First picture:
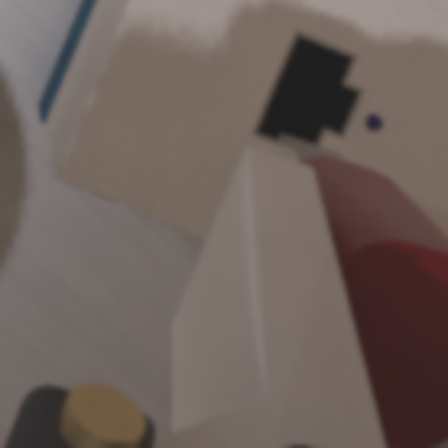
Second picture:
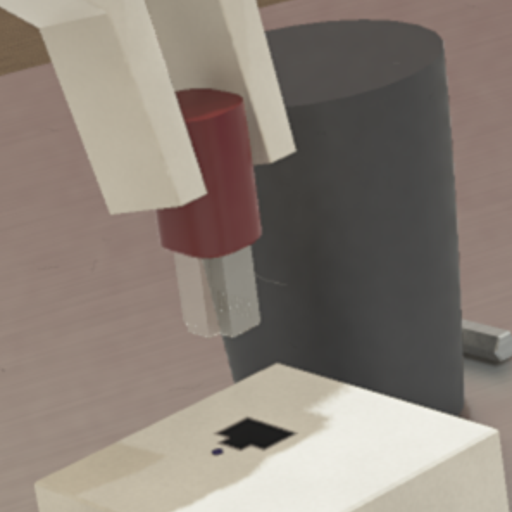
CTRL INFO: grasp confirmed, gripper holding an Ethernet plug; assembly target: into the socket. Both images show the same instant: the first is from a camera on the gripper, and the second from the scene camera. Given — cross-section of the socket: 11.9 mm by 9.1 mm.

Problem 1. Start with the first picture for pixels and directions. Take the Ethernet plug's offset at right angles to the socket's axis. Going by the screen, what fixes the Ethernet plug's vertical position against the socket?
Bring it higher
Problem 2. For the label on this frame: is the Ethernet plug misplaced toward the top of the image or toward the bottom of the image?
Bottom
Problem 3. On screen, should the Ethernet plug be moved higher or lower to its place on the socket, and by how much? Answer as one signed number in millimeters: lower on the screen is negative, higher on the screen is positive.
+5.7 mm
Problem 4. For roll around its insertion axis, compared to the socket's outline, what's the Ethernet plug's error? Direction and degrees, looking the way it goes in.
Counterclockwise 4°
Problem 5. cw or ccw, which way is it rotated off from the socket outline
ccw
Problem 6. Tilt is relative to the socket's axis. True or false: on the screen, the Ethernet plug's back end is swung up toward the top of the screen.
True
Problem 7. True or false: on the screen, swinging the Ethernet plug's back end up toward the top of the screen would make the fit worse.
True
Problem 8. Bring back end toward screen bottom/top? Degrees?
Toward screen bottom, 2°
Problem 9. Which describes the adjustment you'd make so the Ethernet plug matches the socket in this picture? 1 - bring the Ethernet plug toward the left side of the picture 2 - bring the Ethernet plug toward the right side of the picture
2
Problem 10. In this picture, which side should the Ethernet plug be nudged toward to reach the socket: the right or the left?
It should be nudged toward the right.
